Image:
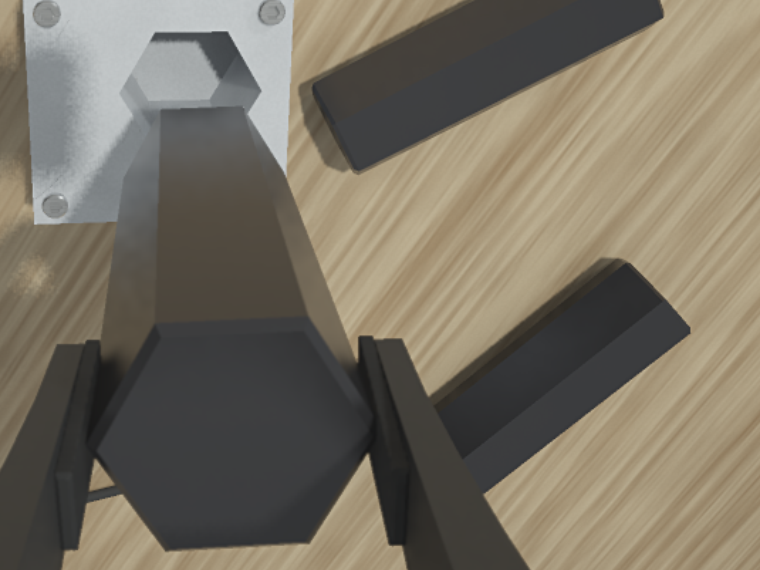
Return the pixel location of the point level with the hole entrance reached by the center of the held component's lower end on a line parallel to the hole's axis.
(190, 118)
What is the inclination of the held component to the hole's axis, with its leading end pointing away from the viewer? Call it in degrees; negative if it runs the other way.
5
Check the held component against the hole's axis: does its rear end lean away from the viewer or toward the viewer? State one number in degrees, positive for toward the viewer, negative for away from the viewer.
5
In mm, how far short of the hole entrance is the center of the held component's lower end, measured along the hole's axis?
35.7 mm
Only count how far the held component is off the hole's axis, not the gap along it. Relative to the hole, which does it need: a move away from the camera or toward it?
toward
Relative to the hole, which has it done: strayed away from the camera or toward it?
away
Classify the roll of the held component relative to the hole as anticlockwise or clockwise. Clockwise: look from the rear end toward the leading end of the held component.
Anticlockwise
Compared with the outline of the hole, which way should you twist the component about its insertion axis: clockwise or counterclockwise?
Twist it clockwise.
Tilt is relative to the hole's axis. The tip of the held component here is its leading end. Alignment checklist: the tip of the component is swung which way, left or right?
right
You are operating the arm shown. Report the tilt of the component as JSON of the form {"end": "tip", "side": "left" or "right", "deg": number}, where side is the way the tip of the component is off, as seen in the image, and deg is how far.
{"end": "tip", "side": "right", "deg": 2}
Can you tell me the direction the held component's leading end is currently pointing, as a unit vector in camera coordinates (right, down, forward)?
[-0.04, -0.25, 0.97]
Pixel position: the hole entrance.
(190, 92)
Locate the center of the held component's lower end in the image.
(203, 173)
